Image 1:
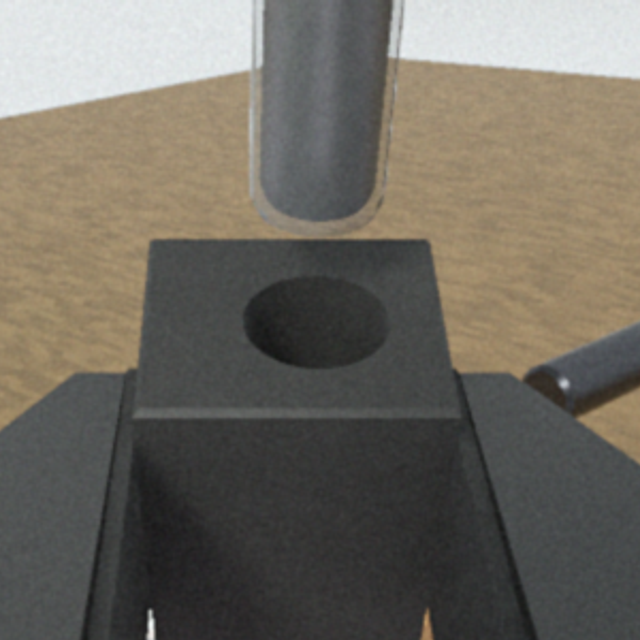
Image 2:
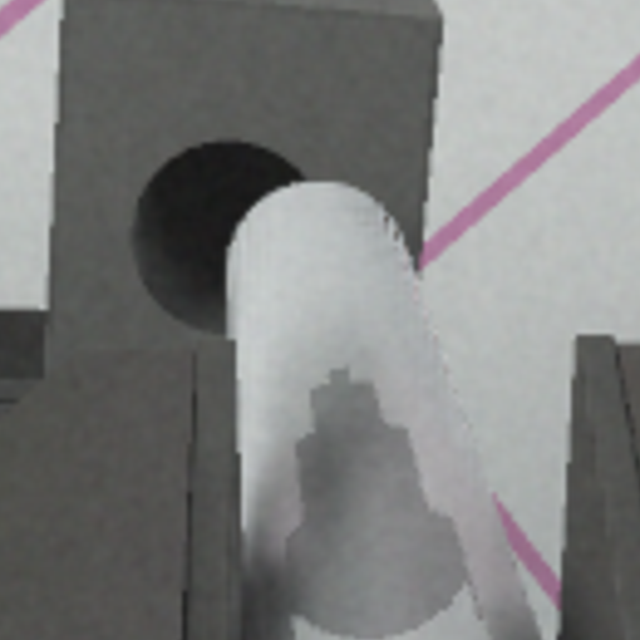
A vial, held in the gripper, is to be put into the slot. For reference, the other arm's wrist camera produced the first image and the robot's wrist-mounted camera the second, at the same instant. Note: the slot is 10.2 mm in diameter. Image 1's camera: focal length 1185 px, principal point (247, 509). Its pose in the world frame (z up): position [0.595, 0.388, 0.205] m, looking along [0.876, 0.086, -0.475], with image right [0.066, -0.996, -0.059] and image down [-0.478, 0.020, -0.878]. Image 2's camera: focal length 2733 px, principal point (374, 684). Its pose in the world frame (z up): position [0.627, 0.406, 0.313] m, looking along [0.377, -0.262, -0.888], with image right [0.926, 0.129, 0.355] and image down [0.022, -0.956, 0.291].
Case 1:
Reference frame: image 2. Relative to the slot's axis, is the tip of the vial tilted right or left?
Left
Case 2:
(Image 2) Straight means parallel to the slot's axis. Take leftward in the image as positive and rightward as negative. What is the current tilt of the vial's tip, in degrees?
2°
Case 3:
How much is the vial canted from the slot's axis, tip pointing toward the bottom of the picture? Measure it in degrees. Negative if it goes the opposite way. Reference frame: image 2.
-1
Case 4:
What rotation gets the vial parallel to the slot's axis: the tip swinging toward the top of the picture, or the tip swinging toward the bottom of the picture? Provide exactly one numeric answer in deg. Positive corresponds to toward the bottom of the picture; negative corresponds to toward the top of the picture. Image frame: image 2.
1
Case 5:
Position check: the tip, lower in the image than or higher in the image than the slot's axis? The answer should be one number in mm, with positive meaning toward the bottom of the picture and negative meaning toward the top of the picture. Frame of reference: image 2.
0.3
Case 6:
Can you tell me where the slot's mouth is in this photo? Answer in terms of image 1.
(316, 320)
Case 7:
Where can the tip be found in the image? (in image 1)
(316, 204)
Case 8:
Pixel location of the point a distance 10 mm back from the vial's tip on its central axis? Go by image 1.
(324, 60)
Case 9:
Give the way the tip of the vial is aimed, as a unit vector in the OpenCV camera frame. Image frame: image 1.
[-0.01, 0.70, 0.71]
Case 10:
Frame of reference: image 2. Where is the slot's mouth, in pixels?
(229, 239)
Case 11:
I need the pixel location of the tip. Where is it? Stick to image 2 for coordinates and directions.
(317, 268)
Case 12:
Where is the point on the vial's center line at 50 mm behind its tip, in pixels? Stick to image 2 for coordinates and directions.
(379, 592)
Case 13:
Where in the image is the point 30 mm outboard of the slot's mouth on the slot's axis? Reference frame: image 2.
(213, 375)
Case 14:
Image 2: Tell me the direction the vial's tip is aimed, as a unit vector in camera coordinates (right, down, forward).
[-0.06, -0.35, 0.93]
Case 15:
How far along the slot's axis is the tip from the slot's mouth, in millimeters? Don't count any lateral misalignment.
6.3 mm
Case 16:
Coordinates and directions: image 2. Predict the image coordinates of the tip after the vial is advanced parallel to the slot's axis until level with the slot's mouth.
(316, 244)
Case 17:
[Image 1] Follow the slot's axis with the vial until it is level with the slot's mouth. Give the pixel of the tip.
(312, 280)
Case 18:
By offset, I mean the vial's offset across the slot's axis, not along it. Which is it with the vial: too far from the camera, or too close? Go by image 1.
Too far from the camera, 4.5 mm.
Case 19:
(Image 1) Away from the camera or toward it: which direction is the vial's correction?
Toward the camera.
